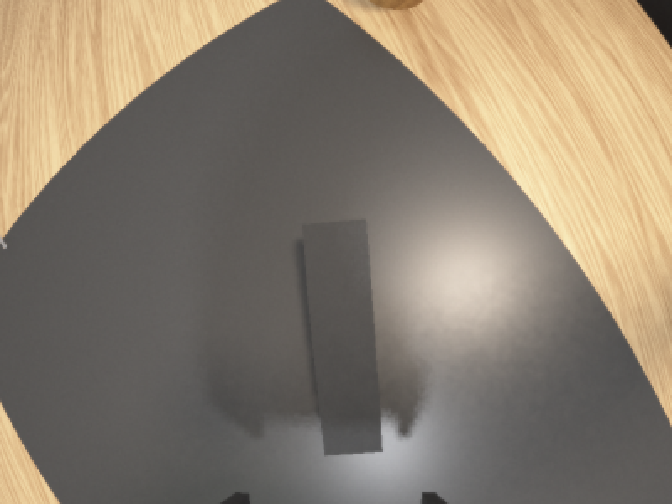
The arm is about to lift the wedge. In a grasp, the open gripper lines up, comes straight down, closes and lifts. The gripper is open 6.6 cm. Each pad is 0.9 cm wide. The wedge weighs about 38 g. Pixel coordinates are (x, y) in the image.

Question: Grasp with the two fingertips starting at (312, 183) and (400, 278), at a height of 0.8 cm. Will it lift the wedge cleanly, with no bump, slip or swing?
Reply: No
